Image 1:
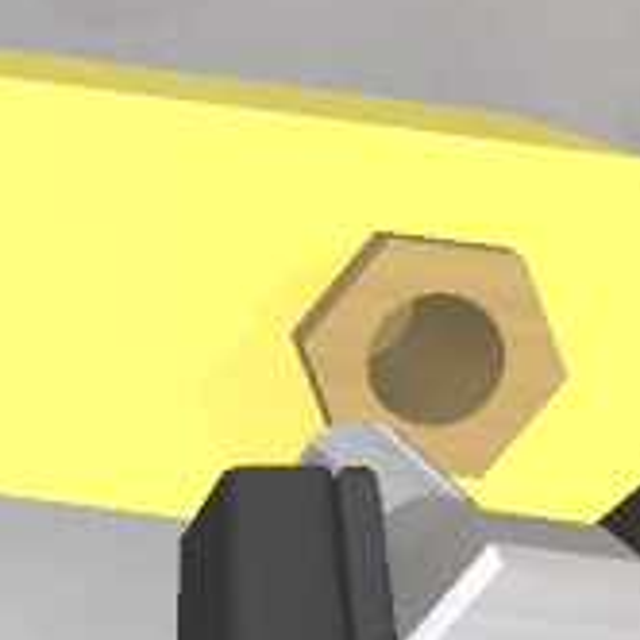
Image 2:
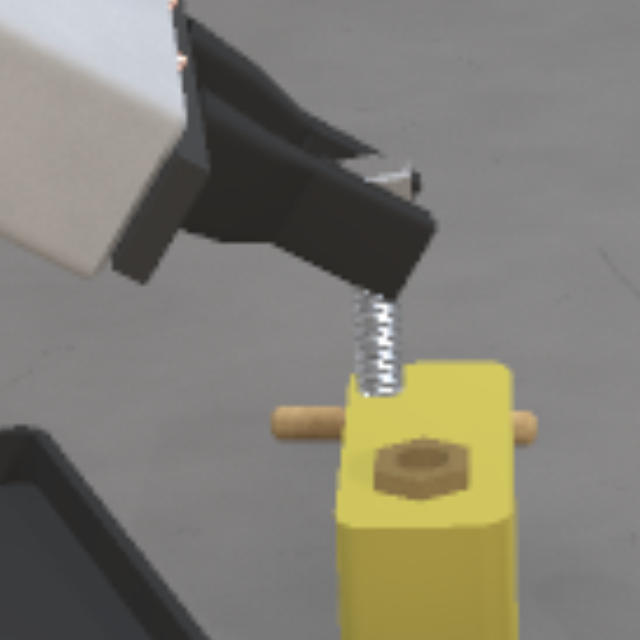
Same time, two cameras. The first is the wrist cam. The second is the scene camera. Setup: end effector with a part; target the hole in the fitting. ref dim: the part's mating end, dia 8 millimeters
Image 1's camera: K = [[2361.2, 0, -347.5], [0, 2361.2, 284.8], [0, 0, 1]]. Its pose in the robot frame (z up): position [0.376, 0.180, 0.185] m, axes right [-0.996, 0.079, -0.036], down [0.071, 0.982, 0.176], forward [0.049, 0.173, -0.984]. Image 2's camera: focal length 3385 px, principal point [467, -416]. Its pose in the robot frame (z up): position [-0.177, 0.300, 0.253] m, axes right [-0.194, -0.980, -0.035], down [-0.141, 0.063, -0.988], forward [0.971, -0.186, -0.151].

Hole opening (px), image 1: [435, 360]
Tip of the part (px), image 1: [356, 479]
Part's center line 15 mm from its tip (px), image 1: [420, 548]
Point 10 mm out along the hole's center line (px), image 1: [483, 394]
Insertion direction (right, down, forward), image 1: [0.04, -0.18, 0.98]
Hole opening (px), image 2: [421, 458]
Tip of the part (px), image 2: [380, 389]
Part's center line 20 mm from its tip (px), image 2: [375, 270]
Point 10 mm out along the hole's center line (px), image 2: [419, 399]
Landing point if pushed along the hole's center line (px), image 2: [382, 443]
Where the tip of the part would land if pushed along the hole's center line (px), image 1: [320, 443]
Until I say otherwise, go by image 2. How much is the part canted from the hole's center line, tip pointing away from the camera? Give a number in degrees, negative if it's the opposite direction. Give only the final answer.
-1
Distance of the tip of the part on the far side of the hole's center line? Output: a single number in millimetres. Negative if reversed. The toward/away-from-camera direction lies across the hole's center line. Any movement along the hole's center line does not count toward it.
6.7
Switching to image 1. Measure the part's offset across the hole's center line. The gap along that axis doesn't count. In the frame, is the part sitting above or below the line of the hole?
Below
